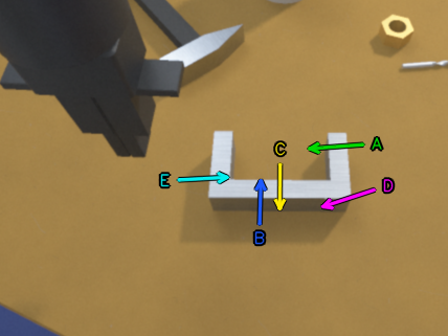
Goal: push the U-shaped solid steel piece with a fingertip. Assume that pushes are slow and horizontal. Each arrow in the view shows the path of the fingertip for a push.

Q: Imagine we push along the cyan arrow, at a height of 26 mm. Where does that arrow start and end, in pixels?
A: From (178, 179) to (227, 177)

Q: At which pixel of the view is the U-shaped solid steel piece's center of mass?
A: (280, 181)

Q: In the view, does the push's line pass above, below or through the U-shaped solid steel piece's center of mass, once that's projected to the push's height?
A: Through it

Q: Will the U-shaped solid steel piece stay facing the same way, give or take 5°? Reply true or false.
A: true
